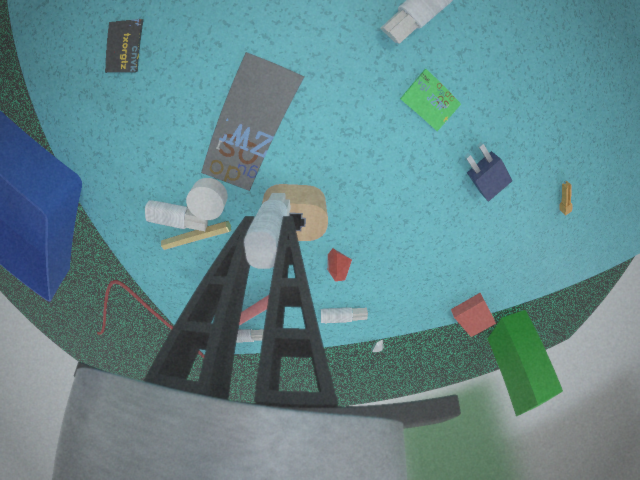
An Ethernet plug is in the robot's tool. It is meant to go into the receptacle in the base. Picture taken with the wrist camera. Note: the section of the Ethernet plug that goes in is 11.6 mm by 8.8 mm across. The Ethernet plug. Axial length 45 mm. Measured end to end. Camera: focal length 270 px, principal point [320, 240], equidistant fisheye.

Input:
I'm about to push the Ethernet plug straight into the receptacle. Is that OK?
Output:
No. Tilt the Ethernet plug's back end 5.1° right and 12.0° away from the camera, pivoting on its tip. Twist it 5.5° clockwise, as seen from its back end. Move the Ethernet plug 9.1 mm right and 22.7 mm away from the camera. Then slide it straight in.
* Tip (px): [279, 204]
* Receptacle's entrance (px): [294, 222]
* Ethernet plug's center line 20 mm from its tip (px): [272, 220]
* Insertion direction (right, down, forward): [-0.06, -0.65, 0.75]

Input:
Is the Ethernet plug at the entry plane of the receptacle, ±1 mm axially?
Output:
No
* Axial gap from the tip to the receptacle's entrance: 16.1 mm
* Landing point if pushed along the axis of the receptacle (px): [281, 187]
